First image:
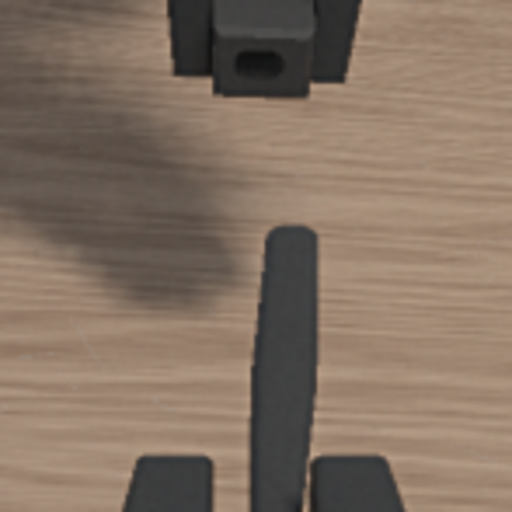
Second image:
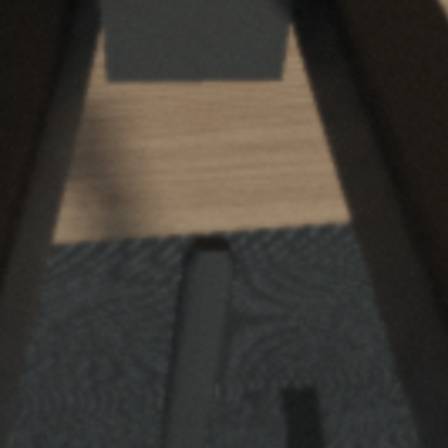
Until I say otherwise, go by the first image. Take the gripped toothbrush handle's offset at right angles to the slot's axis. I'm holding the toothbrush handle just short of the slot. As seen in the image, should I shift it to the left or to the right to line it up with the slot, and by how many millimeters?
To the left, 5 mm
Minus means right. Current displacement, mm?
-5 mm
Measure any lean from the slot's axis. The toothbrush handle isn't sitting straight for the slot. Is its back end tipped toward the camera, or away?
Toward
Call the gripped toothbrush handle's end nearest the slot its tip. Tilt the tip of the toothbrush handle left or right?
Left
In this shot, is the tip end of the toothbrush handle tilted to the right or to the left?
It's tilted to the right.
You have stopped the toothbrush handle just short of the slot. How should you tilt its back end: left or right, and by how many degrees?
Right, 3°
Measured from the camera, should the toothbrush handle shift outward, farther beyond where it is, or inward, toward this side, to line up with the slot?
Inward
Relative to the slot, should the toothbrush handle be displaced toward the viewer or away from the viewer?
Toward the viewer
